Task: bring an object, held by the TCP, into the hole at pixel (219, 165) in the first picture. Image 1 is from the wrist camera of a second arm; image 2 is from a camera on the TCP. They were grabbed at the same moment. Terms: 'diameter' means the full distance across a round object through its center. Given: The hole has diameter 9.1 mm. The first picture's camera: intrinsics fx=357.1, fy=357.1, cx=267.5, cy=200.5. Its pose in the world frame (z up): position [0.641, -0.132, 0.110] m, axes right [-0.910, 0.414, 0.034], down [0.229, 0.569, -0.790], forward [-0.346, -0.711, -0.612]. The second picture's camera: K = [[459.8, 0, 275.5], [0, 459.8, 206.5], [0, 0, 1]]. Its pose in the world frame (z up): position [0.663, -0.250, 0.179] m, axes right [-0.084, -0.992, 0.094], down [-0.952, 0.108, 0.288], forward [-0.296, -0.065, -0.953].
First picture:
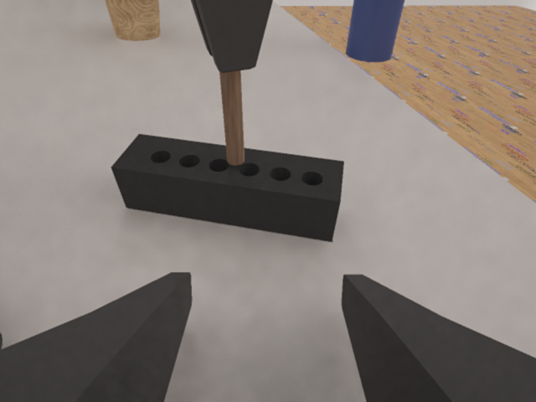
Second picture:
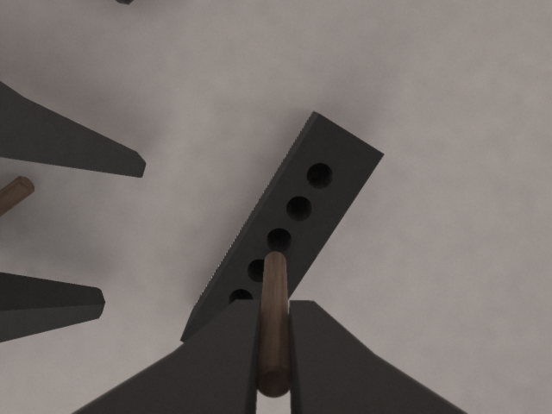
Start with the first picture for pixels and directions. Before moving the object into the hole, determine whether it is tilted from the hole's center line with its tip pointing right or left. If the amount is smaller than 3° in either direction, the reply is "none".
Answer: none
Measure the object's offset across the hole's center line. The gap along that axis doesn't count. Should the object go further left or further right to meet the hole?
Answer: left
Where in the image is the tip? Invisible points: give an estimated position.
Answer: (236, 161)
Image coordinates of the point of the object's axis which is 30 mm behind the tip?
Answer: (231, 98)
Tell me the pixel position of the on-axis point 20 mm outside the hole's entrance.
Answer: (214, 125)
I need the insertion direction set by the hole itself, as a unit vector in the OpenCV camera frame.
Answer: [-0.01, 0.72, 0.70]
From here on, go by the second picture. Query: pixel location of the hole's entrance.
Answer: (279, 240)
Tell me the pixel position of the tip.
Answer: (275, 260)
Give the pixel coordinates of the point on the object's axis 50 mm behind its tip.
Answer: (274, 329)
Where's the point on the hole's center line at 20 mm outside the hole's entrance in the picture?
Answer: (279, 259)
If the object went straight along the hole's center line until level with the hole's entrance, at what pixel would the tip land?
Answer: (275, 259)
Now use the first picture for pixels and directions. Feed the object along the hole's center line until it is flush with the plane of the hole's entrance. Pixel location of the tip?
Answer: (236, 163)
